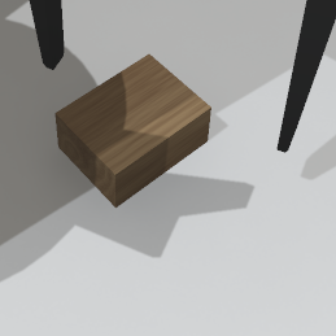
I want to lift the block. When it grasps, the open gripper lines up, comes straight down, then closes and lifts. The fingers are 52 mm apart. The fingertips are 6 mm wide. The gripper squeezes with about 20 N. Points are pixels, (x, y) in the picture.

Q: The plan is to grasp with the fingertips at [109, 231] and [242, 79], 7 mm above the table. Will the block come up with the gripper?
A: No
